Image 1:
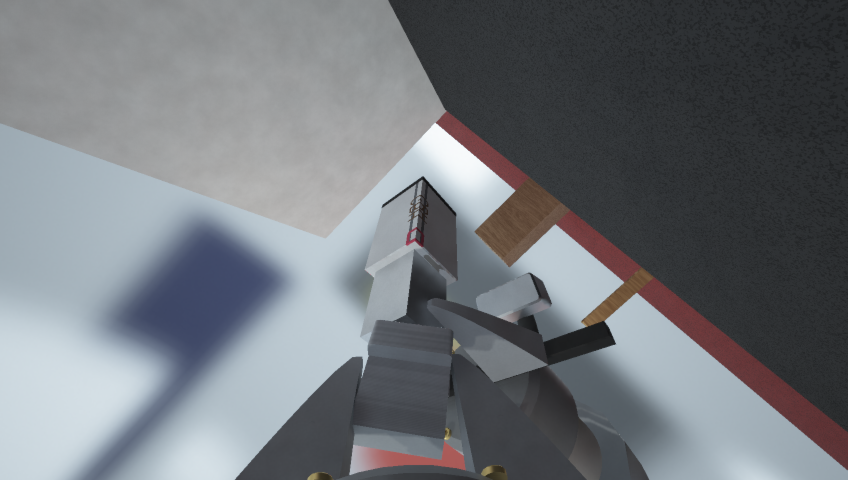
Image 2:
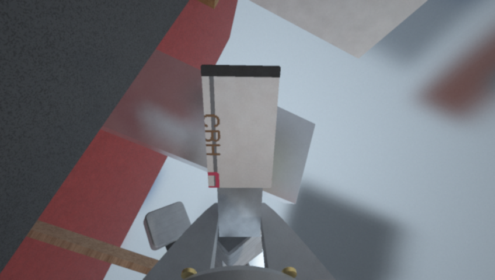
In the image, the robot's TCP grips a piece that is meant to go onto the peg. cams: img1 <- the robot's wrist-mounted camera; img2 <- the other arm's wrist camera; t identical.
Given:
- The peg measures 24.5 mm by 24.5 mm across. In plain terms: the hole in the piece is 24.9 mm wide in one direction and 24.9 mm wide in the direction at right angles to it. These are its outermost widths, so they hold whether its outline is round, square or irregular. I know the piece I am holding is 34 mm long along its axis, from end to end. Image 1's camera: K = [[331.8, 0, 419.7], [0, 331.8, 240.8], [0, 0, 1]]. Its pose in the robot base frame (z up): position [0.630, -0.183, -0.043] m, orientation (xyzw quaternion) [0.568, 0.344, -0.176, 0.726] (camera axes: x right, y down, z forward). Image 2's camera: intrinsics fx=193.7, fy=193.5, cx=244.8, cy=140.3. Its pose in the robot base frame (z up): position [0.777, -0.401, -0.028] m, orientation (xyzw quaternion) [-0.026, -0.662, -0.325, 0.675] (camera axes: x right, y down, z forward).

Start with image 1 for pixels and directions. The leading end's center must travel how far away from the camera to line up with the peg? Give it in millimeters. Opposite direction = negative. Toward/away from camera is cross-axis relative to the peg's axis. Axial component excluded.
2.9
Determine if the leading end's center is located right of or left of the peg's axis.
right
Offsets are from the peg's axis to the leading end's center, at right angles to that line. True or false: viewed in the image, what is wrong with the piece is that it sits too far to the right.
True
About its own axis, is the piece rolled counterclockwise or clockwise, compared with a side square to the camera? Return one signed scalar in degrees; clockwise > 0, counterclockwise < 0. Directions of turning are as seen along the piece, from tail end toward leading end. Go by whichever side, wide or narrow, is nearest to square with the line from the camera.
-6
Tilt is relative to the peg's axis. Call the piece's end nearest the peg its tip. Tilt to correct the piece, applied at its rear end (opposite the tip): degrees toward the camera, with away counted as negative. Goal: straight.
-2°
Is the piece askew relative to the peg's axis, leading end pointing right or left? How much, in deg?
right, 5°
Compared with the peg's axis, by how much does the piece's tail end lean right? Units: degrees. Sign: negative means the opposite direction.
-5
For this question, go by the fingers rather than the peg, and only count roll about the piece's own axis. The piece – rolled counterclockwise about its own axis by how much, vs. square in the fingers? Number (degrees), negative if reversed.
0
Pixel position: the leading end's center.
(413, 347)
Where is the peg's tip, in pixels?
(403, 342)
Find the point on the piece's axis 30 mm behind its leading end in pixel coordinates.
(398, 429)
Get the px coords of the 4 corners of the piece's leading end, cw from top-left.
(374, 318), (454, 328), (448, 373), (378, 363)
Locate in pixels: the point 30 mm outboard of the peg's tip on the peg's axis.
(393, 421)
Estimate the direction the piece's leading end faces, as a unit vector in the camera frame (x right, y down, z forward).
[0.14, -0.60, 0.79]
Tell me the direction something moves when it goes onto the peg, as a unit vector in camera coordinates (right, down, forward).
[0.07, -0.63, 0.77]
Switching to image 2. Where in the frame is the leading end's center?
(232, 227)
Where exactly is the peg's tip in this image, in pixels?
(239, 221)
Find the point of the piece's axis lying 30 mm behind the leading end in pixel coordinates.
(234, 256)
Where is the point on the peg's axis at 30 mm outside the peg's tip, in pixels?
(239, 254)
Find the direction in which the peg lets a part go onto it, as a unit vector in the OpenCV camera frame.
[0.02, -0.93, -0.36]
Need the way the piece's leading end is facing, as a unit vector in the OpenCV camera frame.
[-0.02, -0.90, -0.43]
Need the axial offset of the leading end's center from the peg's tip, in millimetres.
3.9 mm
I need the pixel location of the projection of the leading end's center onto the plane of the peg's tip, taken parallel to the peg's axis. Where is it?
(232, 222)
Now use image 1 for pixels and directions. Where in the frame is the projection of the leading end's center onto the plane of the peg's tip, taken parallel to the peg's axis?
(414, 339)
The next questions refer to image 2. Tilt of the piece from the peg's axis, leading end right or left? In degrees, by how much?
left, 2°
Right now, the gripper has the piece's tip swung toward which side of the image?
Left
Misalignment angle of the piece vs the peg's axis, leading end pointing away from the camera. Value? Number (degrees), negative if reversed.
-4
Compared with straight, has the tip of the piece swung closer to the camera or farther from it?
closer
